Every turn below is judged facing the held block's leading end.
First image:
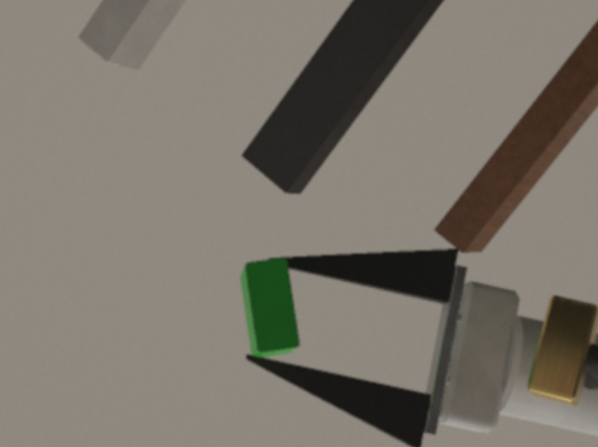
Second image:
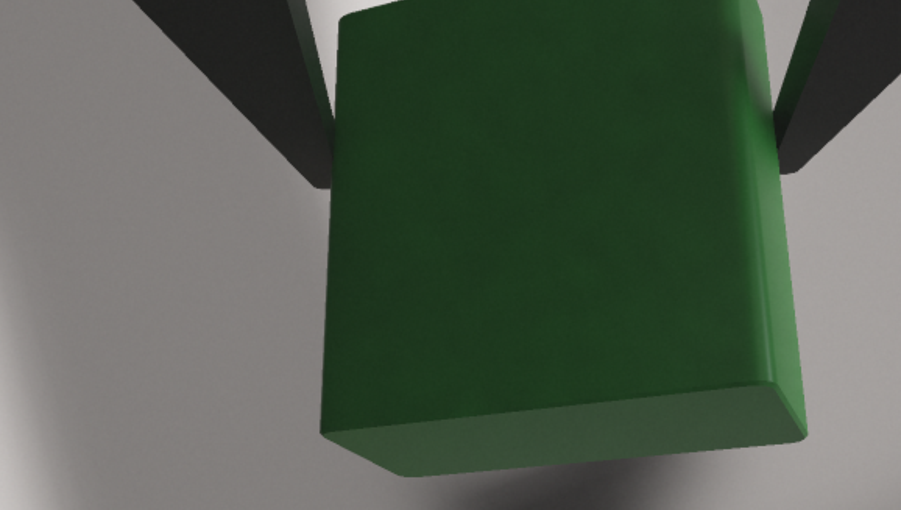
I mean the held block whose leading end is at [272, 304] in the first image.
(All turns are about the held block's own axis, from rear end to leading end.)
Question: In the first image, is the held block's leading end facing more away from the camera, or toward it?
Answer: Toward
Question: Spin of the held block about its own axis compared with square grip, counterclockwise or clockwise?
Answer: Counterclockwise
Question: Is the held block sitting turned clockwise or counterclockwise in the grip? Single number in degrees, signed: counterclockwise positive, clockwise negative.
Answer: 20.4
